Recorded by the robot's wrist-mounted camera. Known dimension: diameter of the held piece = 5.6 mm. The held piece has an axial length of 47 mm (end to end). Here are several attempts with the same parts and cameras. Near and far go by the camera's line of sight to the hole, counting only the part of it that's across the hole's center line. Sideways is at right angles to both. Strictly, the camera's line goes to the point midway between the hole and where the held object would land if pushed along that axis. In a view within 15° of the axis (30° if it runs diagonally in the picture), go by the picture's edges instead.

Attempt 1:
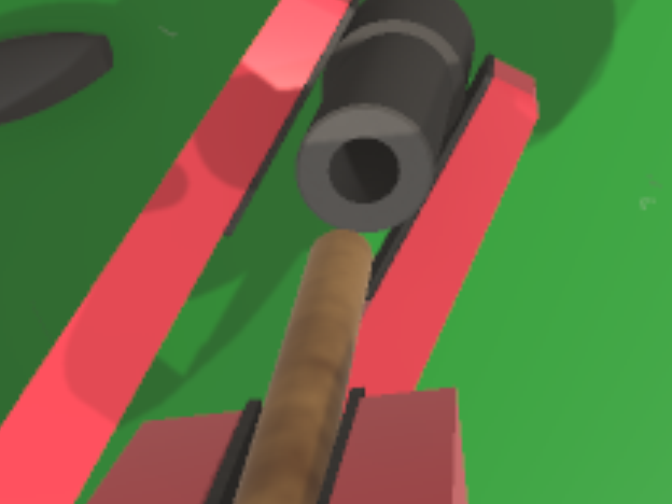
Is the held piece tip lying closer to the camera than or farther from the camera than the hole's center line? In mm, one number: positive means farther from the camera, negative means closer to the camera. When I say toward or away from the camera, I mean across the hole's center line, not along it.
3
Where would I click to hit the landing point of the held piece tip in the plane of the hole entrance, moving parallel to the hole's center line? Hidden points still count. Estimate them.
(360, 200)

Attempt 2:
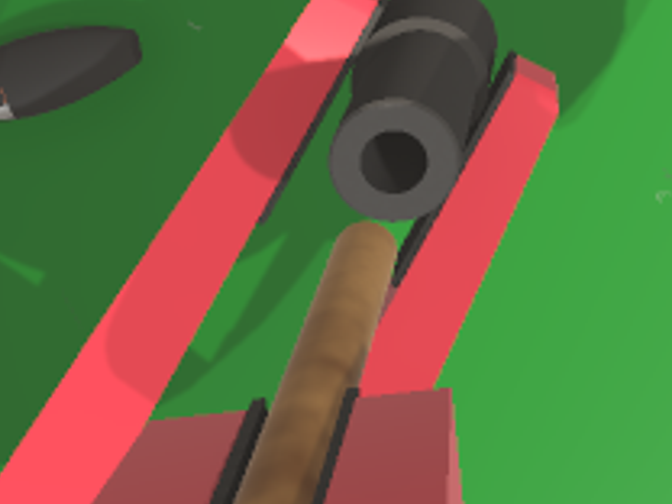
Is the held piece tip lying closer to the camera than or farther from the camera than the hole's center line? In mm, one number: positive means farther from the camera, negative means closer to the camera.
1
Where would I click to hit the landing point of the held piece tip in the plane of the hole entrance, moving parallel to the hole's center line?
(393, 168)

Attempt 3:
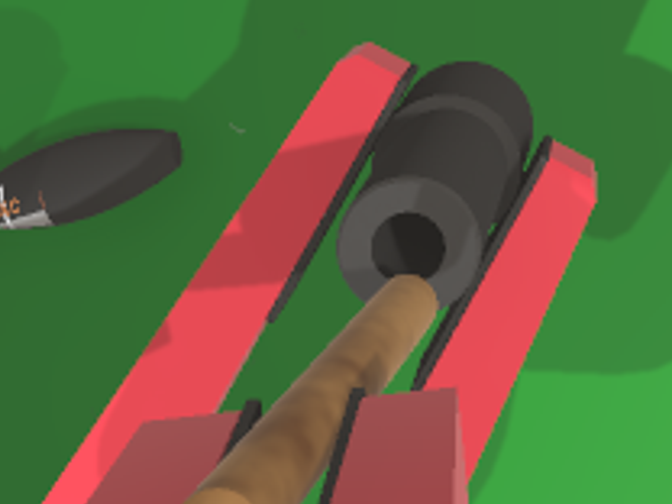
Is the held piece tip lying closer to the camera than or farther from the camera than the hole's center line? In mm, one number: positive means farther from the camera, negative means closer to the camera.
4
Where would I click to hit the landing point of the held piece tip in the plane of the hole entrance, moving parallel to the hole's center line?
(413, 291)

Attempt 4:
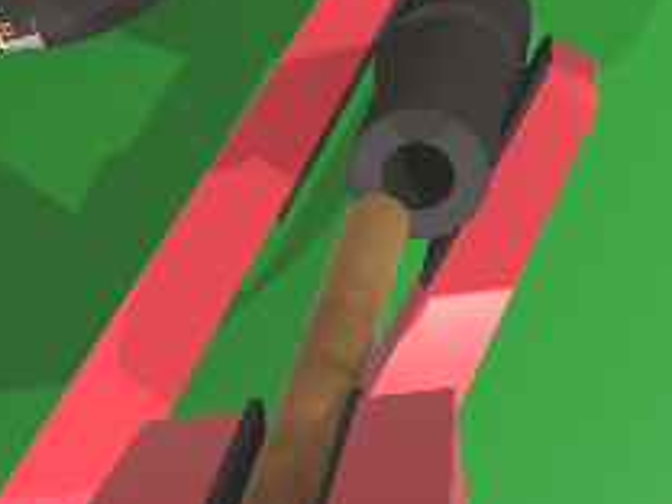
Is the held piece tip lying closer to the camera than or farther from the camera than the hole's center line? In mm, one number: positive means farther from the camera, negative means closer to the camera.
2
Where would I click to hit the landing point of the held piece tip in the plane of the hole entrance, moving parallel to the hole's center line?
(389, 186)

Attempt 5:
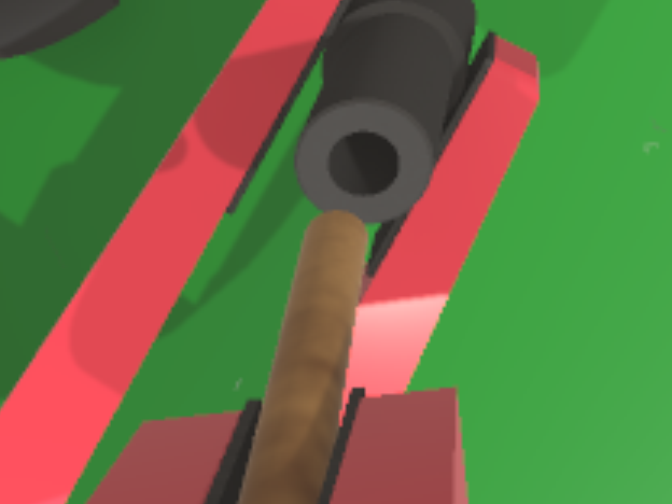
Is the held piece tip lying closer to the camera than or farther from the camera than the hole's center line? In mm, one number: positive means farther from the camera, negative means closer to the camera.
1
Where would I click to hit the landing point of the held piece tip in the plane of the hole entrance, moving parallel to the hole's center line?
(356, 175)

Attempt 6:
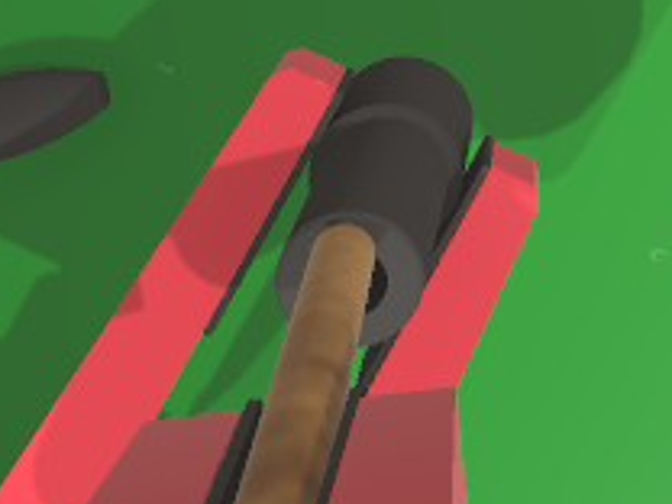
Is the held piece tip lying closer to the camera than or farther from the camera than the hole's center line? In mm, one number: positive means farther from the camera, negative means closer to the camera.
-3
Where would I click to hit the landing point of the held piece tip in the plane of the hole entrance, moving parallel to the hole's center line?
(346, 245)

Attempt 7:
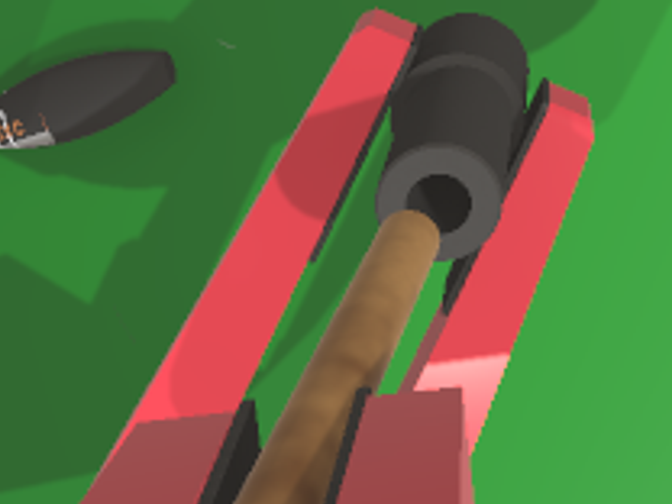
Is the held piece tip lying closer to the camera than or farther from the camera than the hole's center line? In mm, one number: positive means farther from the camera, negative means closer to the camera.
-7
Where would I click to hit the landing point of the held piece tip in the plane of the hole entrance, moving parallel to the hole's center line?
(434, 142)

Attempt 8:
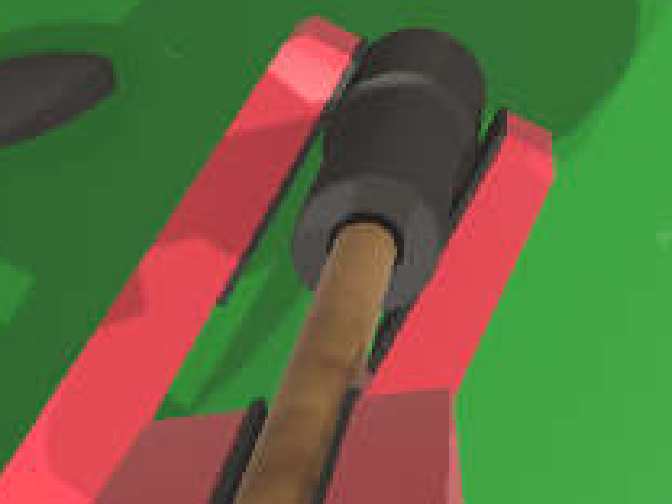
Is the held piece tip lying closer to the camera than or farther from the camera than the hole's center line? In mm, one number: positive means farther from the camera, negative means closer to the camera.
0
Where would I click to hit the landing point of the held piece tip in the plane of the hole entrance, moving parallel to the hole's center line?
(365, 247)
